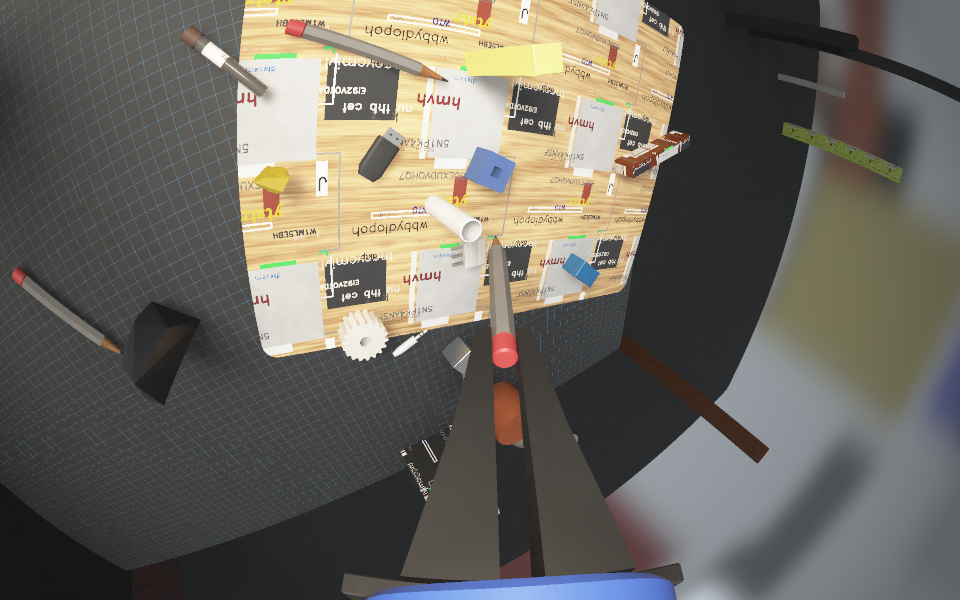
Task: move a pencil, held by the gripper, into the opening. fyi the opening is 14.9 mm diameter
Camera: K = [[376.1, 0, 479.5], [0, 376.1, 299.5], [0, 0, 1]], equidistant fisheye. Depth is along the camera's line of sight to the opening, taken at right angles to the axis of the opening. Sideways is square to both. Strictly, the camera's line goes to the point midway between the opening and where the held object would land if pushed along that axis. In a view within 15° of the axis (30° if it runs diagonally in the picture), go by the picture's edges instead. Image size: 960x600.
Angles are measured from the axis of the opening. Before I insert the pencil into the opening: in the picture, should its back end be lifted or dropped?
Lifted

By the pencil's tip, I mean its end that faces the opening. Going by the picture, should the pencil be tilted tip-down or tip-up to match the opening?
tip-down

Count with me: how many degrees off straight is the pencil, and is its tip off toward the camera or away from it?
24 degrees, away from the camera.

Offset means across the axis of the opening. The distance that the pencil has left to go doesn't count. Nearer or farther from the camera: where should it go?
nearer

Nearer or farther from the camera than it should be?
farther

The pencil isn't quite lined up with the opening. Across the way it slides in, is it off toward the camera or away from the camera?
away
